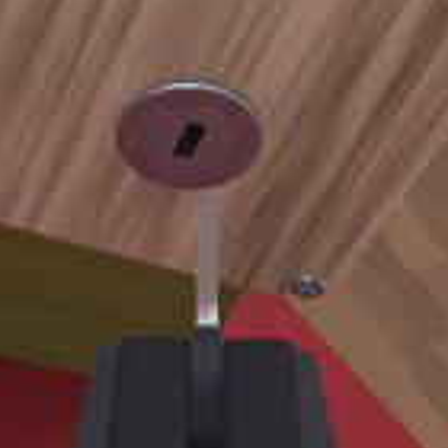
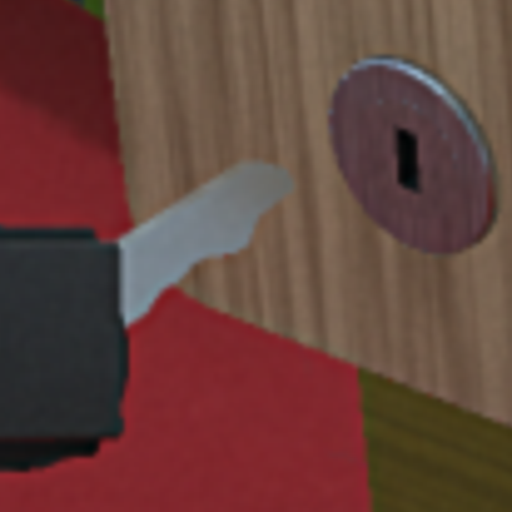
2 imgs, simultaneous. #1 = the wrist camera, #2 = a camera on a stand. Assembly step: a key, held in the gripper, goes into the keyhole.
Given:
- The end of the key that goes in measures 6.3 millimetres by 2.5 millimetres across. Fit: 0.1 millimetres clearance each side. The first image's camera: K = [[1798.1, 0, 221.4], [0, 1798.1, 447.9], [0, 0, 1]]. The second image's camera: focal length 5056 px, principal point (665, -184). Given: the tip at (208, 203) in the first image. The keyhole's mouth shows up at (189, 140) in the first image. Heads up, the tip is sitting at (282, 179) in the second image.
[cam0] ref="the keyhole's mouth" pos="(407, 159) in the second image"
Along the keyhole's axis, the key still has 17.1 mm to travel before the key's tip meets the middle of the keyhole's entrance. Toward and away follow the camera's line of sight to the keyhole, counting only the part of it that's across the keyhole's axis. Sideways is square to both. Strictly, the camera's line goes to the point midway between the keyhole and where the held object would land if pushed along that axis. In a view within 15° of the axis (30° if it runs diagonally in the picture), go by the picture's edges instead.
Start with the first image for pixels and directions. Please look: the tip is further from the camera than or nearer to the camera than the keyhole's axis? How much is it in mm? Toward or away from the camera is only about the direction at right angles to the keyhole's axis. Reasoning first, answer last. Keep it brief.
The first image: tip at (208, 203), keyhole at (189, 140)
The second image: tip at (282, 179), keyhole at (407, 159)
Let g be the gap along the axis, d the offset away from the first image's camera, and s the offset to the right in the first image
s ≈ 2.6 mm
In the first image it looks 7.9 mm out along the axis: 0.71 g + 0.7 d - 0.01 s = 7.9
In the second image it looks -4.8 mm across the axis (down is positive): 0.94 d + 0.34 s = -4.8
Solving: g = 17.1 mm, d = -6.0 mm
Answer: 6.0 mm nearer

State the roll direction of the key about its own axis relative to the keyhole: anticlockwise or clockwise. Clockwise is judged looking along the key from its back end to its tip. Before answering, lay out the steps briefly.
Across its tip, its midline runs from (198, 203) to (218, 204)
Matched to the keyhole, that would run from (199, 201) to (217, 206)
So it's rolled about 21° anticlockwise
Answer: Anticlockwise
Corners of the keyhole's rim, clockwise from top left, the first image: (188, 121), (207, 127), (190, 159), (171, 153)
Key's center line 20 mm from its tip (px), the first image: (206, 326)
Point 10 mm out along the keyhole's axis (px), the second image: (337, 206)
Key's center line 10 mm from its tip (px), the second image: (207, 228)
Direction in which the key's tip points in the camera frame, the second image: [0.61, -0.38, 0.69]
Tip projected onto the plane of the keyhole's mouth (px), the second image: (405, 99)
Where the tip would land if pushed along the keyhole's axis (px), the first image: (209, 108)
